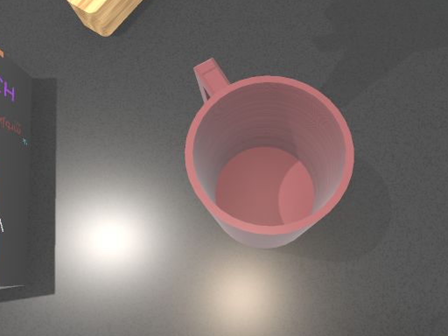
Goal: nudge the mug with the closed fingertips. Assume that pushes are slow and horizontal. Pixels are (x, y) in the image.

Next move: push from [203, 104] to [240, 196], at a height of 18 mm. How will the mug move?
It slides, and turns counterclockwise by about 20° (seen from above).
